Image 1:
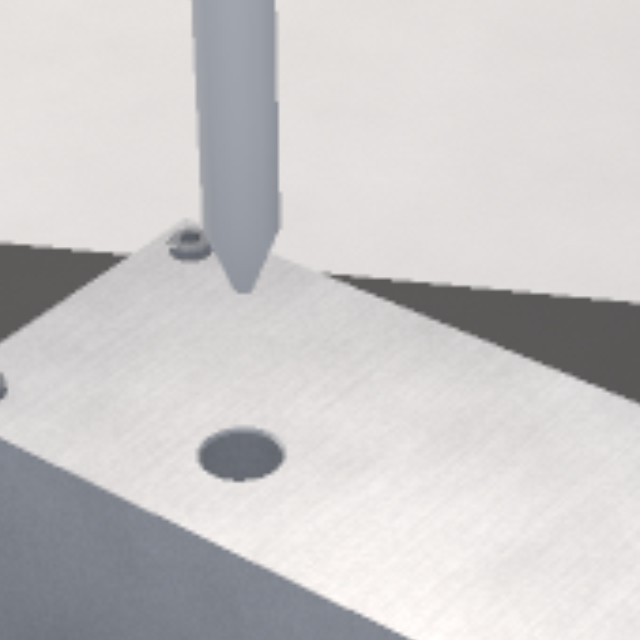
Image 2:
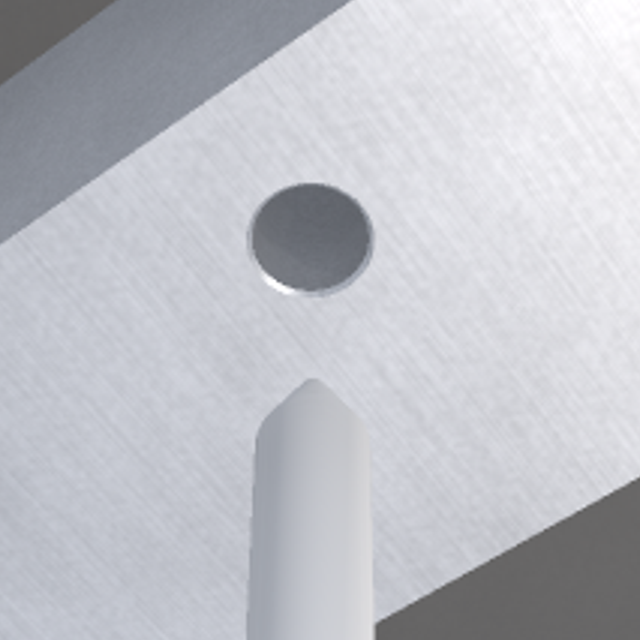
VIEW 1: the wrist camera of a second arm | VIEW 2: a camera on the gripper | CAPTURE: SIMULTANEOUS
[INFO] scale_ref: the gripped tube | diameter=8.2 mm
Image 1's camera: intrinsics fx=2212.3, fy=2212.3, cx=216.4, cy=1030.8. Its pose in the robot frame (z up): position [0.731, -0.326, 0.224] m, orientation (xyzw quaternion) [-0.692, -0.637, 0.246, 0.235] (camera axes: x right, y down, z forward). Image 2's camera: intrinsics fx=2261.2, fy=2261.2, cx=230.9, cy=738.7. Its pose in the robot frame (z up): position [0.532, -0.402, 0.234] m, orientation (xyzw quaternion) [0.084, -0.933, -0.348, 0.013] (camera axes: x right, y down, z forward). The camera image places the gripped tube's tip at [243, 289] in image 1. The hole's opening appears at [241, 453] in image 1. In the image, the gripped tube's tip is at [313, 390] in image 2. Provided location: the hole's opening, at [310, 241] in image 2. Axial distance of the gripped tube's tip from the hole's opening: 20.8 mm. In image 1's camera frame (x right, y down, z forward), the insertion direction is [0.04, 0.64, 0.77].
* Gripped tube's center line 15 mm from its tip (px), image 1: [238, 159]
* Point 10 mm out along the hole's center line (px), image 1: [238, 379]
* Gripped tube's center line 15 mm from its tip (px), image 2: [311, 507]
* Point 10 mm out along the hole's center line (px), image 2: [309, 304]
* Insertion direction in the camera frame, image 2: [0.03, -0.65, 0.76]
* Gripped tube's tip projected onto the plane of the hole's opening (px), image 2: [315, 252]
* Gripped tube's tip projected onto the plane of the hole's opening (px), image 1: [249, 450]

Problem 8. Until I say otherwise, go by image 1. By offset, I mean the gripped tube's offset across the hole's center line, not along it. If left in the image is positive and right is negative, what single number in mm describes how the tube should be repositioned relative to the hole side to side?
+1 mm

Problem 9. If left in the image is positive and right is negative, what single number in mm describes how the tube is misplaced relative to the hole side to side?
-1 mm

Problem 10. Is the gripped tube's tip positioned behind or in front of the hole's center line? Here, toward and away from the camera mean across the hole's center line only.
Behind

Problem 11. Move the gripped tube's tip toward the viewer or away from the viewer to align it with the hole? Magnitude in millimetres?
Toward, 1 mm
